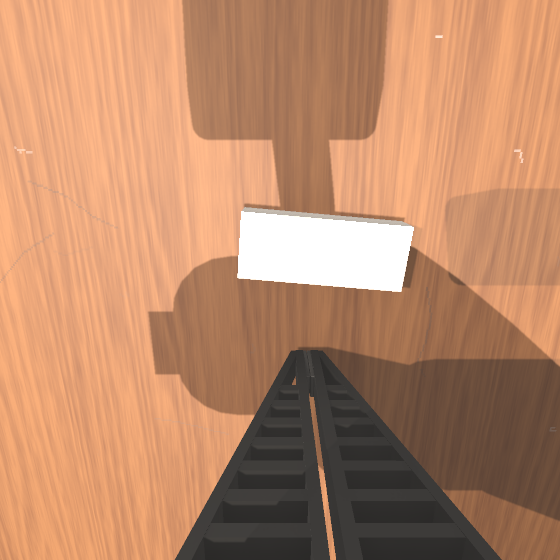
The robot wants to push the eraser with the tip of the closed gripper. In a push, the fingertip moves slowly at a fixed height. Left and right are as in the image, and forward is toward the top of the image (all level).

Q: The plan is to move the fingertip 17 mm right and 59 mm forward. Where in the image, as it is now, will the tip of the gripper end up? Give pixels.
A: [361, 199]

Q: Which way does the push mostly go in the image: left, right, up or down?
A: up

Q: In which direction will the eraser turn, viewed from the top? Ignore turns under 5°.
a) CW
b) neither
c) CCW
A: c

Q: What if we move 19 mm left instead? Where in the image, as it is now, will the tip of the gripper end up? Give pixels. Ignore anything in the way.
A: [255, 359]

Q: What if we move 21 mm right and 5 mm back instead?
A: [360, 371]

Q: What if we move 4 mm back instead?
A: [306, 368]

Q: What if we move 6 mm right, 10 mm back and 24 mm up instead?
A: [330, 424]
